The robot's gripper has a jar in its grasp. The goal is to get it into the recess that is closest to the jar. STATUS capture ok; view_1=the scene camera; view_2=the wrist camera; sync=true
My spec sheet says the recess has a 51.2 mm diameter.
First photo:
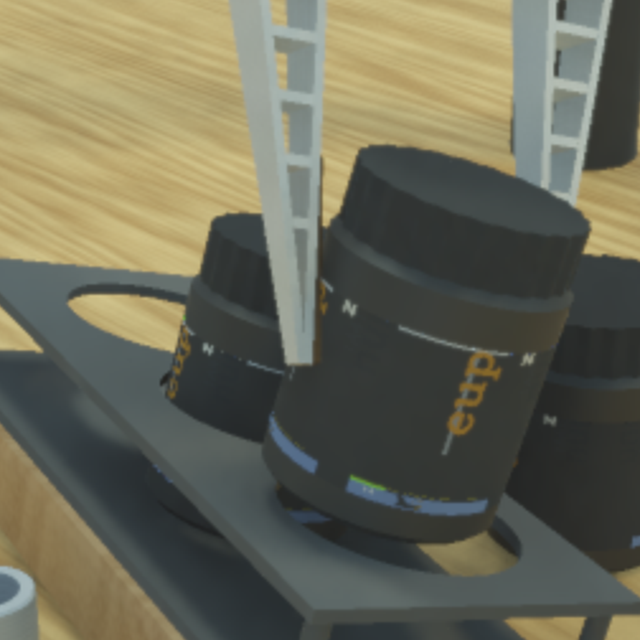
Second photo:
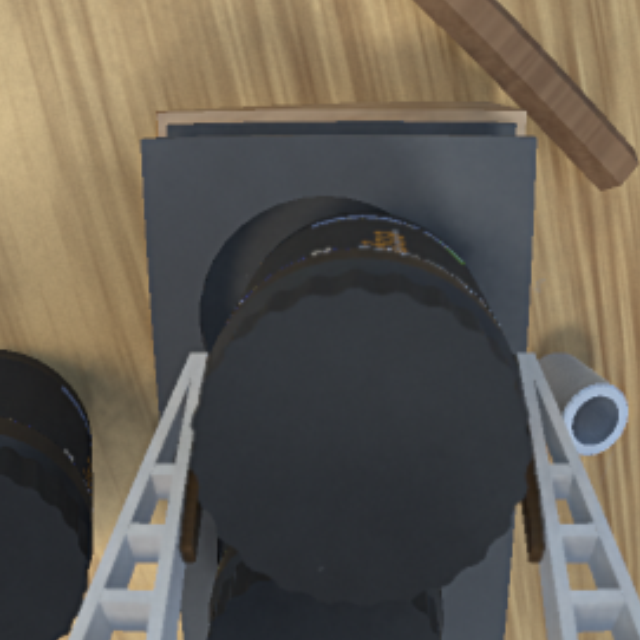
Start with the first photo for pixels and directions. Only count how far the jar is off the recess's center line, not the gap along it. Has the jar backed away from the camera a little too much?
No
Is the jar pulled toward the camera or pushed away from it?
pulled
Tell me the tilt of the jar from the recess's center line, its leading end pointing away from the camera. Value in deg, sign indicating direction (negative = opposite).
3
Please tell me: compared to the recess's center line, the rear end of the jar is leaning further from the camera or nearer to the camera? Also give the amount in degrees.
nearer, 3°
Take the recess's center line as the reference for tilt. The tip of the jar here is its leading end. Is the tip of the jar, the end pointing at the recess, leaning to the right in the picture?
No
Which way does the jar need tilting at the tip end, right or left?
Right
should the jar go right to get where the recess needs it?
yes
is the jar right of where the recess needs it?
no
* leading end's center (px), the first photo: (375, 488)
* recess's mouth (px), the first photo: (399, 516)
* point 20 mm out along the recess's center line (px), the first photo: (425, 425)
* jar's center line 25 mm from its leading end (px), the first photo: (413, 374)
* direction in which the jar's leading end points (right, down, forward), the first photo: [-0.28, 0.88, 0.38]
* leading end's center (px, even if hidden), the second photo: (363, 331)
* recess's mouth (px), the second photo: (325, 321)
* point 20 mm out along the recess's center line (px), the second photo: (321, 356)
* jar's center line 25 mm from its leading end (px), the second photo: (362, 370)
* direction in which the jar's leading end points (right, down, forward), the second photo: [0.00, -0.26, 0.97]
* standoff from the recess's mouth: 6.0 mm
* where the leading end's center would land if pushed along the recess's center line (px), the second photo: (363, 322)
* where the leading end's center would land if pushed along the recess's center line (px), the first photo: (367, 516)
